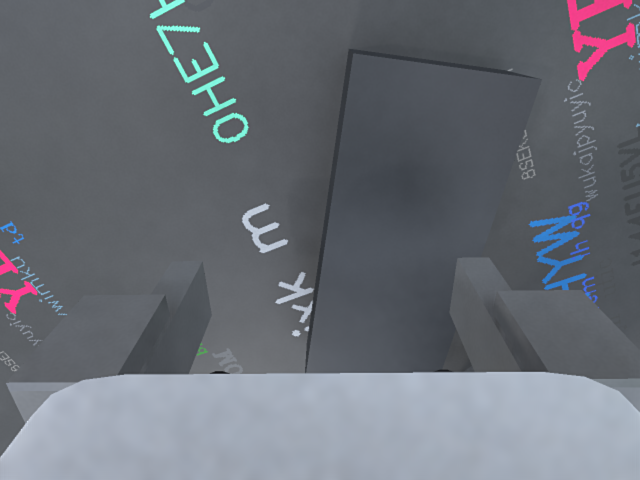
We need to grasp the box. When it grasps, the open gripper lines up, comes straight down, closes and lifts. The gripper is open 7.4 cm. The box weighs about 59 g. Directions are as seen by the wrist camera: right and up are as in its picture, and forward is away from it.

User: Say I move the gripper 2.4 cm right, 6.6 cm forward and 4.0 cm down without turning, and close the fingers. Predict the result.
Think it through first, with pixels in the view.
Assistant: Open fingertips: (297, 360) and (460, 358)
Their height above the table: 2.1 cm
Way in: clear.
The fingers overlap it by 0.8 cm from their tips.
Width at the pads: 6.0 cm
Once gripped, the pads press on it head-on.
Weight: about 59 g
Center of mass: (394, 244), 5.7 cm horizontally from the middle of where it's gripped
The pads can hold that.
Answer: It's held firmly, and lifts cleanly.
